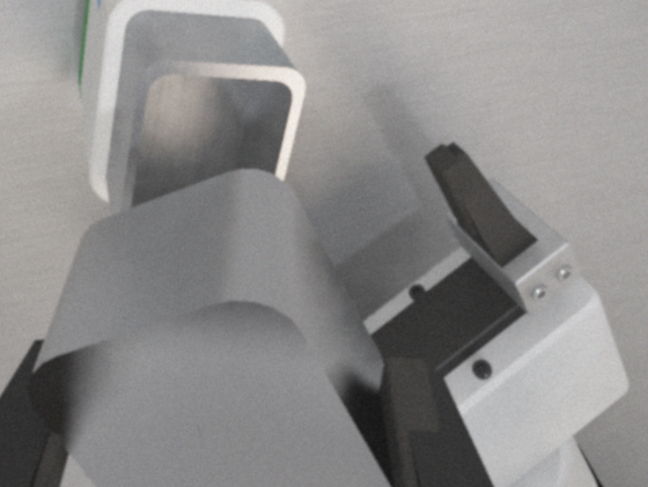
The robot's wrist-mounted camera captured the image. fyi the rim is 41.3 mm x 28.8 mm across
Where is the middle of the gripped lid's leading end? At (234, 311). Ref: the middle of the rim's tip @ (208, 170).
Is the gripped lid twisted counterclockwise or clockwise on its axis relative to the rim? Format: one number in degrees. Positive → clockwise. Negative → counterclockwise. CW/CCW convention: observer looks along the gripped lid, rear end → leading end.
-36
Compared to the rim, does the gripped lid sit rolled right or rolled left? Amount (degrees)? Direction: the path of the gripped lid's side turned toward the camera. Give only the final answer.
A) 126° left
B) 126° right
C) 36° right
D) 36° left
D
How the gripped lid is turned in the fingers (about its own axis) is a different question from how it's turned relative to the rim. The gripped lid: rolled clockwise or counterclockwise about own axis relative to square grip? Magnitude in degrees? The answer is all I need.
counterclockwise, 28°
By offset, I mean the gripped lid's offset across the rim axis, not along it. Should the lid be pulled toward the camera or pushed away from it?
pulled
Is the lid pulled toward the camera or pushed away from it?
pushed
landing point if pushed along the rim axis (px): (205, 218)
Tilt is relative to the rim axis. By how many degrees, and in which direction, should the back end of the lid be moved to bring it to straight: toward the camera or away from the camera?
4°, away from the camera
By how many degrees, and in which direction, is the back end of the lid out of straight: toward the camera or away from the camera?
4°, toward the camera
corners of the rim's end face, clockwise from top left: (142, 58), (309, 69), (263, 263), (112, 265)
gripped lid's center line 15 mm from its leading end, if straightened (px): (260, 390)
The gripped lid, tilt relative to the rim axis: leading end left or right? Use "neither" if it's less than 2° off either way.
right
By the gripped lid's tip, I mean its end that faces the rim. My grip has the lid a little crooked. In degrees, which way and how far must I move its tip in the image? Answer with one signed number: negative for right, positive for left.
15°
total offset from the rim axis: 10.3 mm
